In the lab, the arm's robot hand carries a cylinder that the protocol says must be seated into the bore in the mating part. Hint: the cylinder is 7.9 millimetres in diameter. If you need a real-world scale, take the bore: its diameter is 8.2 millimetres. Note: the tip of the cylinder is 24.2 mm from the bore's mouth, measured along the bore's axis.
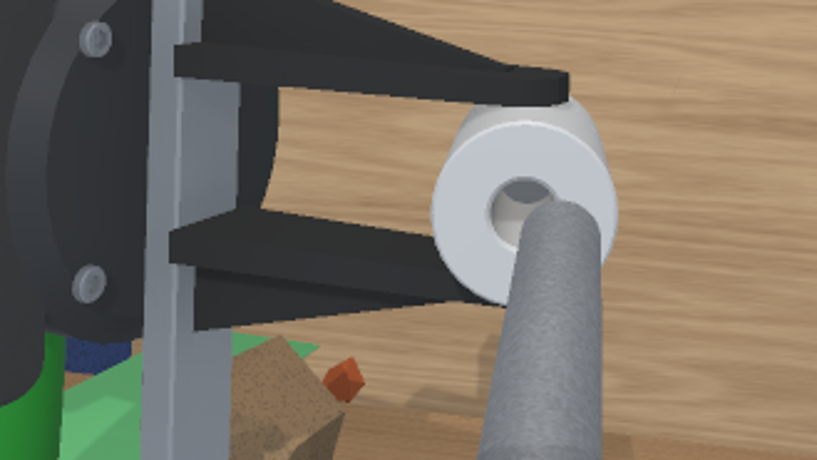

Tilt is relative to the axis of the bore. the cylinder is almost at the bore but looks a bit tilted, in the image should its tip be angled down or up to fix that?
its tip should be angled down.
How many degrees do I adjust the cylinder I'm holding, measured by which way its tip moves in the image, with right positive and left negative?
-2.8°
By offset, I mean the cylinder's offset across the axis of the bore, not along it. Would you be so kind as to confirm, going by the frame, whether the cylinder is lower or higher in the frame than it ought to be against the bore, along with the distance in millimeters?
Higher, 4 mm
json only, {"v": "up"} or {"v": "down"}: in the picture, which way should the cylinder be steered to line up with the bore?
{"v": "down"}
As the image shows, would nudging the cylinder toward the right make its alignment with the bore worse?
Yes
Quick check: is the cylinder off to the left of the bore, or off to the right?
It's off to the right.
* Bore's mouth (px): (524, 215)
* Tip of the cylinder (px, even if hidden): (561, 236)
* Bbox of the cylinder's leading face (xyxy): [530, 206, 591, 266]
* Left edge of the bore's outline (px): (490, 215)
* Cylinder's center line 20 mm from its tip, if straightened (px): (564, 301)
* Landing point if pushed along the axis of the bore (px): (557, 182)
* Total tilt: 5.9°
